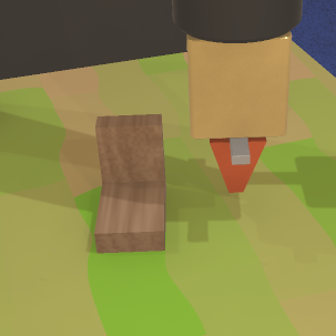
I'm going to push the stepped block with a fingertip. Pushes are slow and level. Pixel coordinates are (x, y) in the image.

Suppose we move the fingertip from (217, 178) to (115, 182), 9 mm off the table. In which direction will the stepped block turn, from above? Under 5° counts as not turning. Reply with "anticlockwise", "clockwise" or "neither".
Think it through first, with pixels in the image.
In the image, it goes mostly left.
The center of mass is at (132, 185). Projected to the push's height, it's at (133, 198).
The push's line passes above the center of mass.
Pushing left, above the center of mass, turns it counterclockwise.
Answer: anticlockwise
